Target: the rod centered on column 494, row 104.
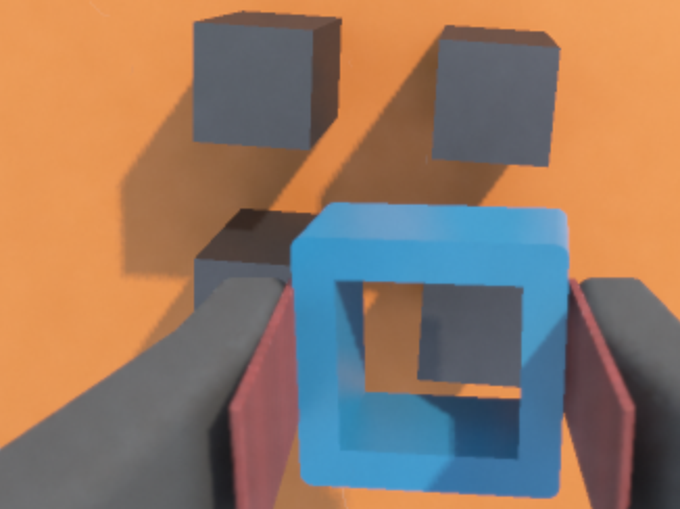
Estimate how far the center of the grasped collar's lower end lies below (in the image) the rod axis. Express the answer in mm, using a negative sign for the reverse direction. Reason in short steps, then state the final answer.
Leading end at (443, 320), rod at (494, 104)
Gap along the axis ≈ 25.3 mm
Pushed straight on, it lands at (447, 270)
Its miss has a component of 166.7 px down in the image
Scale that way ≈ 5.83 px/mm
Offset = 166.7 / 5.83 = 28.6 mm
Answer: 28.6
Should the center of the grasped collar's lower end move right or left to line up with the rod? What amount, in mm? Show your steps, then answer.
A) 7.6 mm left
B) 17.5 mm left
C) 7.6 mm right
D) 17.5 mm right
Leading end at (443, 320), rod at (494, 104)
Gap along the axis ≈ 25.3 mm
Pushed straight on, it lands at (447, 270)
Its miss has a component of 45.2 px left
Scale that way ≈ 5.95 px/mm
Offset = 45.2 / 5.95 = 7.6 mm
Answer: C
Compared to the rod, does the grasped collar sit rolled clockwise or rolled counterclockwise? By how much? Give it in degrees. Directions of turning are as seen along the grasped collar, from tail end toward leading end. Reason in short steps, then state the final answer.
Across its leading end, its midline runs from (327, 316) to (563, 325)
Matched to the rod, that would run from (327, 308) to (562, 332)
So it's rolled about 4° counterclockwise
Answer: counterclockwise, 4 degrees
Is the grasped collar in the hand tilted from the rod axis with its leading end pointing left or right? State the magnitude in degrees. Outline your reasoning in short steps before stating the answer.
Leading end at (443, 320)
10 mm back along its center line: (436, 344)
If it were straight, that would be at (441, 345)
The difference has a component of 5.5 px left
At about 7.17 px/mm, that's 5.5 / 7.17 = 0.8 mm
Its tail end leans asin(0.8 / 10) = 5° that way, so its leading end points right
Answer: right, 5 degrees
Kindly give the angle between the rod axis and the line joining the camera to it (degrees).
8 degrees
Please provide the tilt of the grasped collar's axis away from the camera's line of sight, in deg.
21 degrees
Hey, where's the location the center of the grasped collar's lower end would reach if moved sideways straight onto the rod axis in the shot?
(498, 129)
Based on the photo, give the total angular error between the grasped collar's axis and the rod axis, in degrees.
4 degrees
